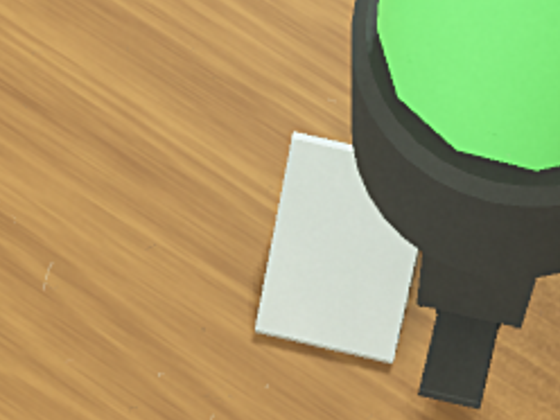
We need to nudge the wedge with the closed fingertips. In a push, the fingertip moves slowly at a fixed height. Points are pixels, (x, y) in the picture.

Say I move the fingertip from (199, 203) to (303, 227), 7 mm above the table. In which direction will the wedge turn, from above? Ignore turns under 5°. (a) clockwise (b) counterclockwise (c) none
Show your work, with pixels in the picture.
In the picture, it goes mostly right.
The center of mass is at (349, 233). Projected to the push's height, it's at (349, 239).
The push's line passes through the center of mass.
Pushing right, through the center of mass, slides it with almost no turn.
Answer: c
